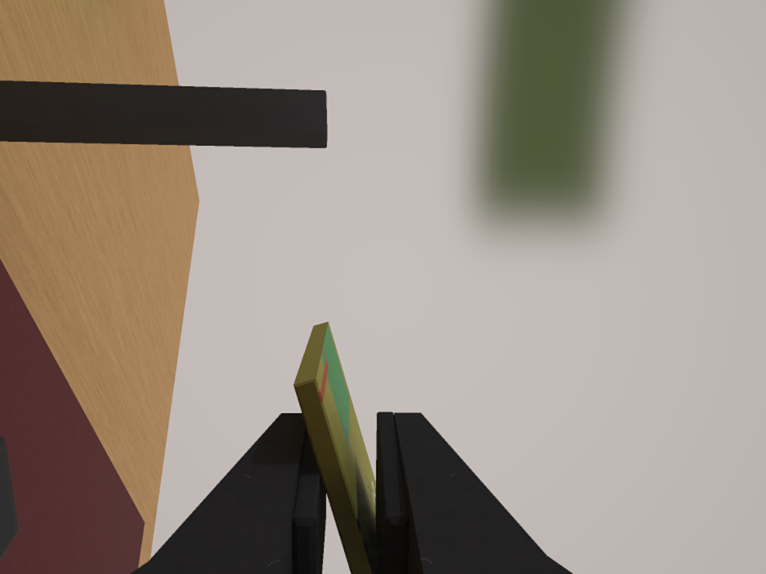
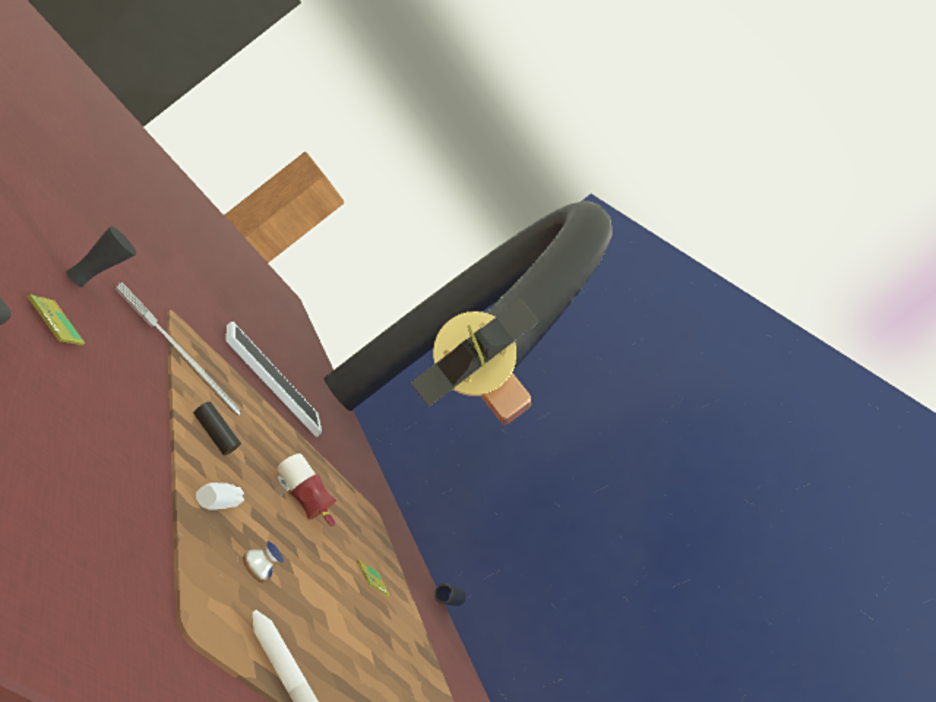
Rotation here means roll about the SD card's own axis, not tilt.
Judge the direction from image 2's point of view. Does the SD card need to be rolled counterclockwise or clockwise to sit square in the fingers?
counterclockwise

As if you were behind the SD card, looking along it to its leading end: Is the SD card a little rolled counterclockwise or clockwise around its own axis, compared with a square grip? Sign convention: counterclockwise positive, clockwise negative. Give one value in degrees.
16.3

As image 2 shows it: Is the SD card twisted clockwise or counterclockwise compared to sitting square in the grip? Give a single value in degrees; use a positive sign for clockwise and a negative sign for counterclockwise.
16.3
